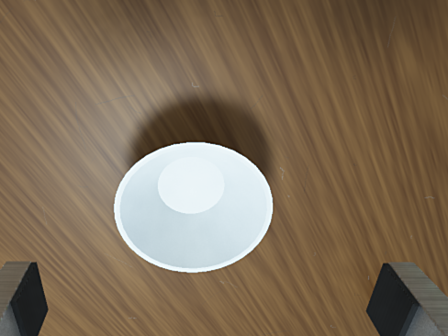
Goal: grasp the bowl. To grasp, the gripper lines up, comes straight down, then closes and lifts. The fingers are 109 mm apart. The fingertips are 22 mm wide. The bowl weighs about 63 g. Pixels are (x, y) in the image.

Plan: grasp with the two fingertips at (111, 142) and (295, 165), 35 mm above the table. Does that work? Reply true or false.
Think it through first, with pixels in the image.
Way in: clear.
The fingers overlap it by 2 mm from their tips.
They meet a corner or a slope.
That's too steep for friction to hold.
Answer: false
